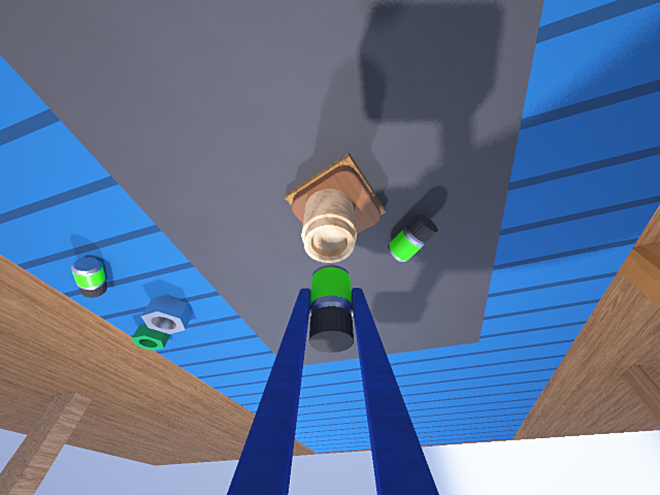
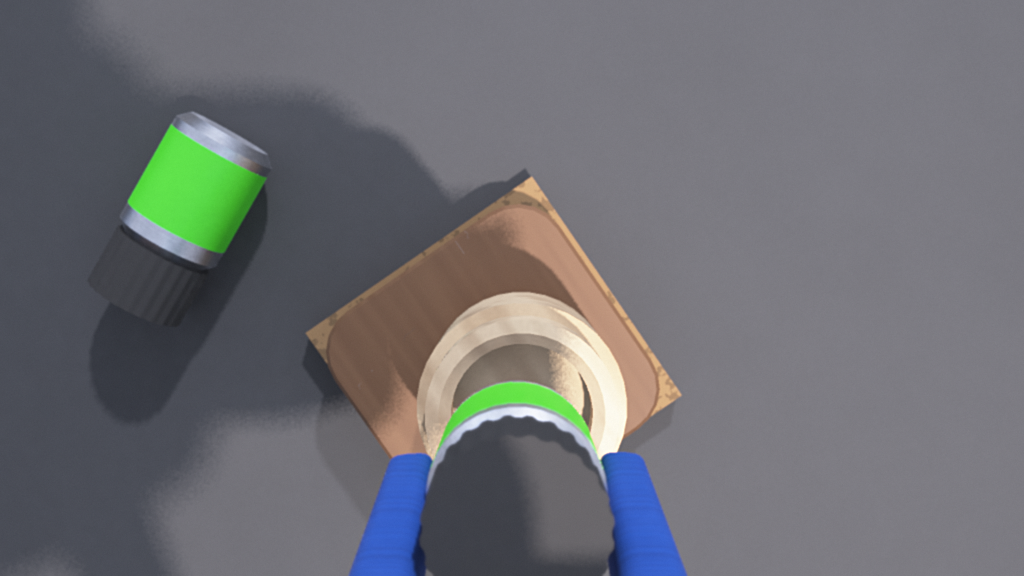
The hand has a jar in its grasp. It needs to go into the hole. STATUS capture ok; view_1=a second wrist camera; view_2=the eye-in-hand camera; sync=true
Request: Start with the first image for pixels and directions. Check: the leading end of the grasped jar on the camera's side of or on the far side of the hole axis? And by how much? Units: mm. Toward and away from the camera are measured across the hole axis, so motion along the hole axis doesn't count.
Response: camera's side, 1 mm
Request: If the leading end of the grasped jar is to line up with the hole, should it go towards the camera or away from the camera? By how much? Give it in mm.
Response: away, 1 mm
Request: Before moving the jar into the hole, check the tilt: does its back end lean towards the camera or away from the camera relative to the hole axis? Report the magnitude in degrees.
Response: away, 1 deg
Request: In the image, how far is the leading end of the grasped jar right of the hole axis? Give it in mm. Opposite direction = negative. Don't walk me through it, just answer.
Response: 1
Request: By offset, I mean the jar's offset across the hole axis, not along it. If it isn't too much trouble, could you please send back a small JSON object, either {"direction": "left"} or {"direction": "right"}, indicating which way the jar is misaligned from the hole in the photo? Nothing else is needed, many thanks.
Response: {"direction": "right"}
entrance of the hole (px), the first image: [329, 245]
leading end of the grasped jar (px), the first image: [331, 275]
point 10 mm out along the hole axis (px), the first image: [329, 256]
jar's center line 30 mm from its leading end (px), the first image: [331, 325]
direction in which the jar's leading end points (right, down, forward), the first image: [0.00, -0.68, 0.73]
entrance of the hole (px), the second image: [522, 416]
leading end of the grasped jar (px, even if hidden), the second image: [516, 453]
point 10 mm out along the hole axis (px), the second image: [522, 428]
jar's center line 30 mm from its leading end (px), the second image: [516, 510]
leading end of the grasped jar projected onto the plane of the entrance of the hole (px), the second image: [516, 420]
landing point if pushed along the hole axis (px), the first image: [330, 244]
